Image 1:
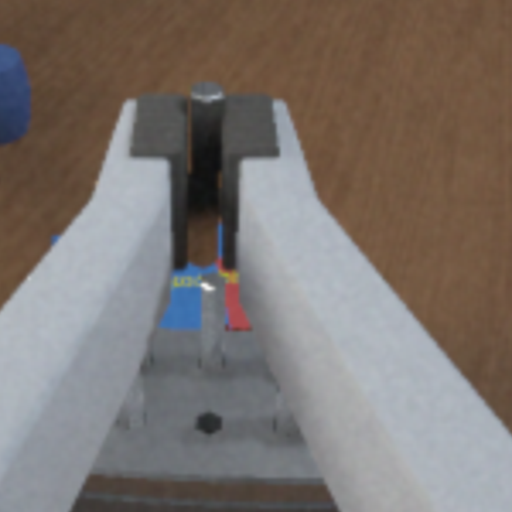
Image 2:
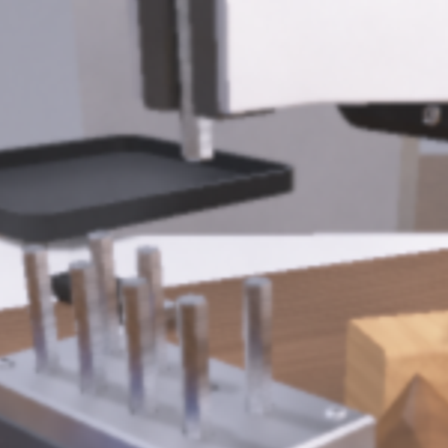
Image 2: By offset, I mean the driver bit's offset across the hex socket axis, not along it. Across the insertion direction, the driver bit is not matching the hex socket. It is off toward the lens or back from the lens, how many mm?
Toward the lens, 1.6 mm.

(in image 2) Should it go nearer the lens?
No

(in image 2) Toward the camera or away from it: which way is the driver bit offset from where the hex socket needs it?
Toward
